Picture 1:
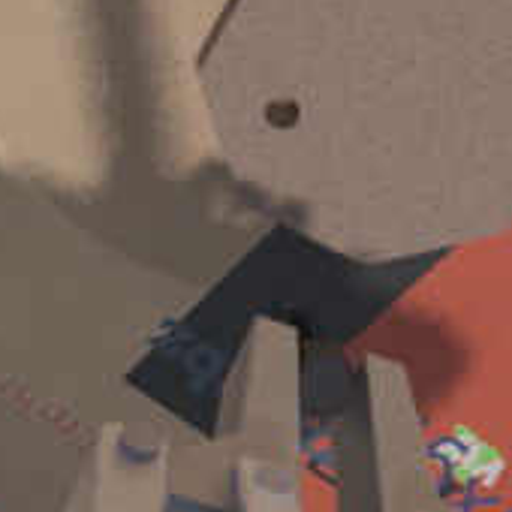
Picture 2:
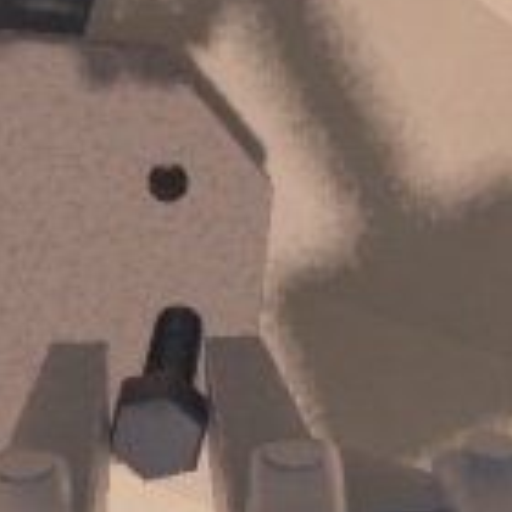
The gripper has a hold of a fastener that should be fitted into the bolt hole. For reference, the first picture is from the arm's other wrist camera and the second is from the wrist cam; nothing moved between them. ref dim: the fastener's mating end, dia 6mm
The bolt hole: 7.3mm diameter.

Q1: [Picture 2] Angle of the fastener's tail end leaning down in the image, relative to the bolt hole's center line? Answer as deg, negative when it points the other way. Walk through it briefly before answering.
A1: Leading end at (179, 326)
20 mm back along its center line: (160, 417)
If it were straight, that would be at (184, 390)
The difference has a component of 28.4 px down in the image
At about 9.58 px/mm, that's 28.4 / 9.58 = 3.0 mm
Its tail end leans asin(3.0 / 20) = 9° that way, so its leading end points up in the image
So: 9
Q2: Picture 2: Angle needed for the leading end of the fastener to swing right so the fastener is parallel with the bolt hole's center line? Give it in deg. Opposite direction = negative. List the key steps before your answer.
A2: Leading end at (179, 326)
20 mm back along its center line: (160, 417)
If it were straight, that would be at (184, 390)
The difference has a component of 24.5 px left
At about 9.82 px/mm, that's 24.5 / 9.82 = 2.5 mm
Its tail end leans asin(2.5 / 20) = 7° that way, so its leading end points right
So: -7
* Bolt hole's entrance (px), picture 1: (282, 113)
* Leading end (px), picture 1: (289, 307)
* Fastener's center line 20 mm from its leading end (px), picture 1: (317, 374)
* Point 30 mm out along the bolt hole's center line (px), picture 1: (283, 180)
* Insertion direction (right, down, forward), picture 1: [0.00, -0.51, 0.86]
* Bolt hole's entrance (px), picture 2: (168, 182)
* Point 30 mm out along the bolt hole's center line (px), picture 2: (171, 223)
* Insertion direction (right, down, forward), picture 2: [-0.04, -0.07, 1.00]
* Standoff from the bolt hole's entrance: 74.5 mm
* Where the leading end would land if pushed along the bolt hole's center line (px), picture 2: (167, 189)
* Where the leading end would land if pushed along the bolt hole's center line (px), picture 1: (284, 108)
